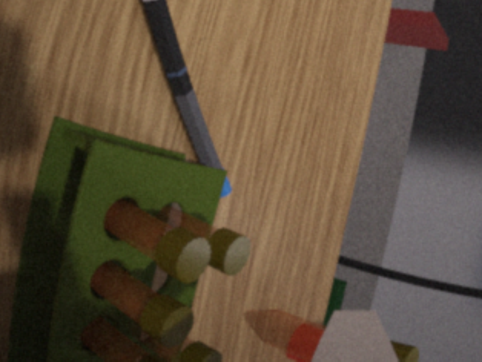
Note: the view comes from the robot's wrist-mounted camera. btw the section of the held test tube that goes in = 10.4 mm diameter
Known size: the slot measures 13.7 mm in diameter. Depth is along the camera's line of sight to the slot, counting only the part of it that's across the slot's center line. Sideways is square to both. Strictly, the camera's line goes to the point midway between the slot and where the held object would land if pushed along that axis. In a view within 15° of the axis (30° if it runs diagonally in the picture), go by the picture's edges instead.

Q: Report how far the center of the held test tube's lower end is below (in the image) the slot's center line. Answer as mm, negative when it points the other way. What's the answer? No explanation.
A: -3.4

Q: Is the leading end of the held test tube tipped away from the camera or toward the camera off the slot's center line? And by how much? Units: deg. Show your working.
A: If it were straight, the held test tube would be seen about 65° from end-on
It's seen about 55° from end-on
Its back end leans 65 - 55 = 10° toward the camera, so its leading end points away from the camera
Final answer: away, 10°

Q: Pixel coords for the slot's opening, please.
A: x=157, y=278

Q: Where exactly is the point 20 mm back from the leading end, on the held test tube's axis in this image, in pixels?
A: x=307, y=340

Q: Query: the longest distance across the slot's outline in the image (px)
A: 39 px

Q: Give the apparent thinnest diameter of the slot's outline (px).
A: 26 px

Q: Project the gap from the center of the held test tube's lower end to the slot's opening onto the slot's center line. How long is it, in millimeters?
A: 34.1 mm

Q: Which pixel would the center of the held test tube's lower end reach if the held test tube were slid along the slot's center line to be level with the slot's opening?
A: x=156, y=266
